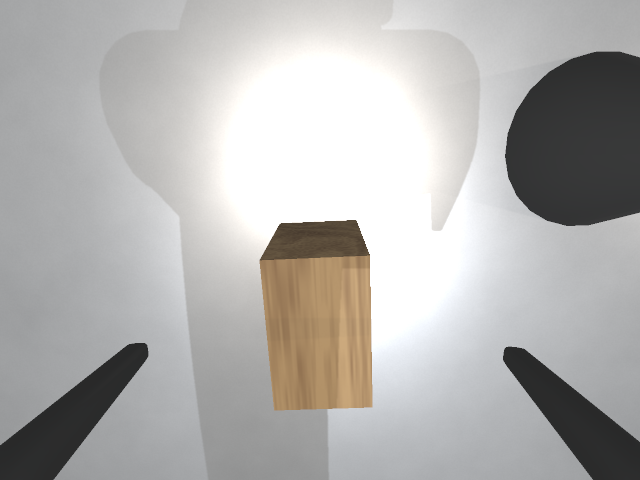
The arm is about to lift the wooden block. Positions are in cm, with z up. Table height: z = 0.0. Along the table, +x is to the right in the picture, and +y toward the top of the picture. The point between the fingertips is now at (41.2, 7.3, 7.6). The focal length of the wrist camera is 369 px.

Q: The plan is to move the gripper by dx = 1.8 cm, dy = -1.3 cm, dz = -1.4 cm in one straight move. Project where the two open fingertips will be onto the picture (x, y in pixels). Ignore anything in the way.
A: (224, 360) and (532, 363)

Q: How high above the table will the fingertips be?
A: 6.2 cm

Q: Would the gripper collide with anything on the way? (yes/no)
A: no

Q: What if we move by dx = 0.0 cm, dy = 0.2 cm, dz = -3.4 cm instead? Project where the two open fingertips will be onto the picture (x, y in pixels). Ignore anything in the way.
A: (188, 298) and (463, 300)

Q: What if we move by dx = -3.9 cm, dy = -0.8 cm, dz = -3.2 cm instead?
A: (90, 322) and (360, 325)

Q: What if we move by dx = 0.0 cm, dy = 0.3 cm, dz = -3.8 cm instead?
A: (191, 292) and (459, 294)

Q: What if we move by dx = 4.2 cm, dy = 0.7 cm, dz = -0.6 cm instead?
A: (289, 322) and (636, 325)

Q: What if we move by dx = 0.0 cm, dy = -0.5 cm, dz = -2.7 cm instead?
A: (182, 323) and (468, 326)
